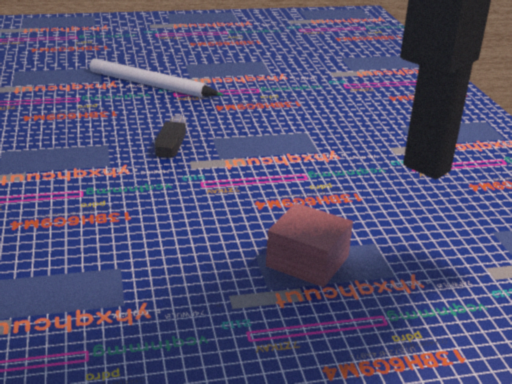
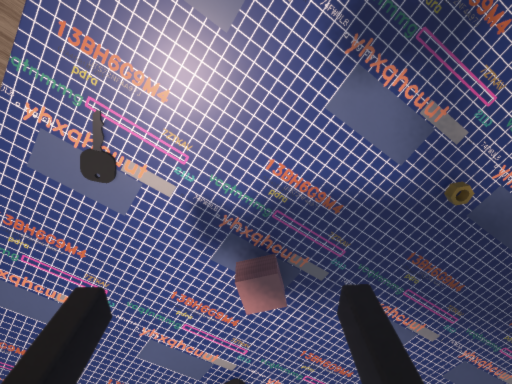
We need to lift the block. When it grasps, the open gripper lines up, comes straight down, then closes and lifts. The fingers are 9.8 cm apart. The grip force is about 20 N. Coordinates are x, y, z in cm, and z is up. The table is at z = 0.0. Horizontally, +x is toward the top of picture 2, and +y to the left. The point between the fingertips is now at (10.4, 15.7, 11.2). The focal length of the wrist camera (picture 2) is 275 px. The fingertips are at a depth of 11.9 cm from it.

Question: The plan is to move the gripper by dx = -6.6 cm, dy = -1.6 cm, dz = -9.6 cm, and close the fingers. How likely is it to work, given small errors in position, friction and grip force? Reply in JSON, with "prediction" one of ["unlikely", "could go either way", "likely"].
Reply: {"prediction": "likely"}
